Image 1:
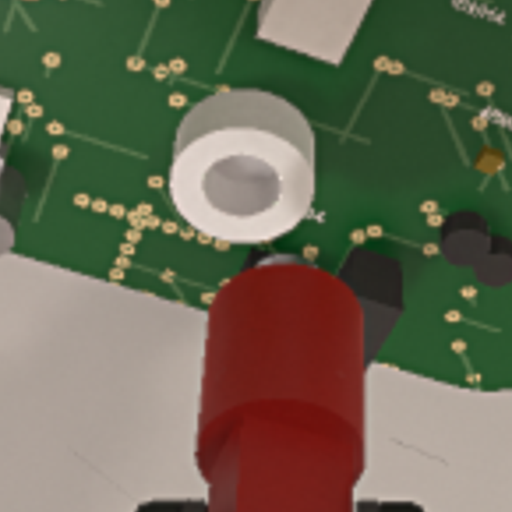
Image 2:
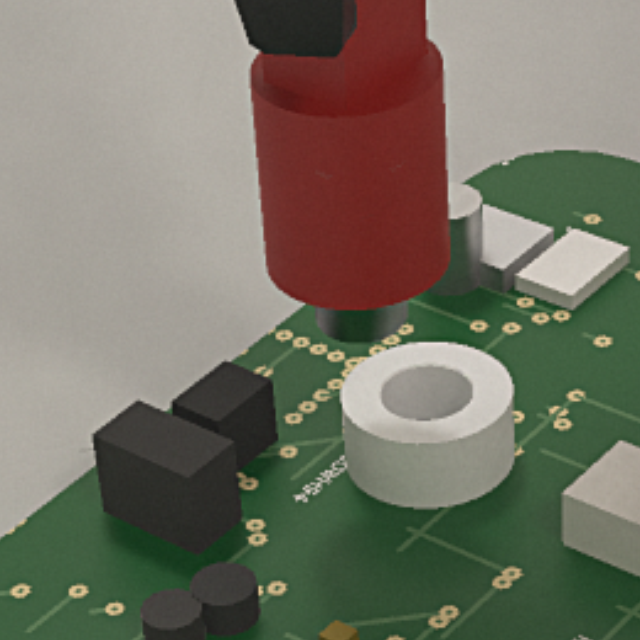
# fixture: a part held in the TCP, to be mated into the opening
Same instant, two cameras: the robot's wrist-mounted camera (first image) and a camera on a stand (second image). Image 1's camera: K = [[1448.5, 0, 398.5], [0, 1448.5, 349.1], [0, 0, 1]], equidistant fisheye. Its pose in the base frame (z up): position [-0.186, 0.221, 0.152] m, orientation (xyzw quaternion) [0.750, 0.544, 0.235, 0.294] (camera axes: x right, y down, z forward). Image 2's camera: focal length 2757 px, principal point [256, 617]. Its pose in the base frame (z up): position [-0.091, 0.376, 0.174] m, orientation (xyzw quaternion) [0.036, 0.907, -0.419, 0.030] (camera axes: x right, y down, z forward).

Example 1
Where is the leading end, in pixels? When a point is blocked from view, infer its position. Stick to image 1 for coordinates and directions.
[287, 281]
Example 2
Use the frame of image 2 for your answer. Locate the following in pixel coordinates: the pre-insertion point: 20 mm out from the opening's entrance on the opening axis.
[415, 194]
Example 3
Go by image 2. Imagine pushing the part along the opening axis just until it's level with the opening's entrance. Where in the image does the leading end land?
[369, 420]
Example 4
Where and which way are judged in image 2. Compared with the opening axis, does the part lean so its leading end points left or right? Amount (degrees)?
0°
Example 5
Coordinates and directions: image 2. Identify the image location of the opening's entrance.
[426, 391]
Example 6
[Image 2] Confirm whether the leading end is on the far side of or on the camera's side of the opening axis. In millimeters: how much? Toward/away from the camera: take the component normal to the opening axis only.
4 mm to the camera's side
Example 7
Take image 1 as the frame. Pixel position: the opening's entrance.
[241, 187]
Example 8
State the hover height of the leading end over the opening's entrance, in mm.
11
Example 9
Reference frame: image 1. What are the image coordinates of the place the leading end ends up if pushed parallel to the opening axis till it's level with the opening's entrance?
[289, 215]
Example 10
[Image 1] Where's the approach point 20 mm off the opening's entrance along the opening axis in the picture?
[231, 318]
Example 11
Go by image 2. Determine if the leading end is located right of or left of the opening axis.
Left
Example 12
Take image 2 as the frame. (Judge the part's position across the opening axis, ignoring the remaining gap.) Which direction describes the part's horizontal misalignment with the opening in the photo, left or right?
Left
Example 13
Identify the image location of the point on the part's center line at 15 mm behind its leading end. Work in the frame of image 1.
[283, 389]
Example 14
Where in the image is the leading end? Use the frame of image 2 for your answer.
[361, 318]
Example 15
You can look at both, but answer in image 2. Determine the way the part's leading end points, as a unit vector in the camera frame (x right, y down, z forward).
[0.08, 0.76, 0.65]
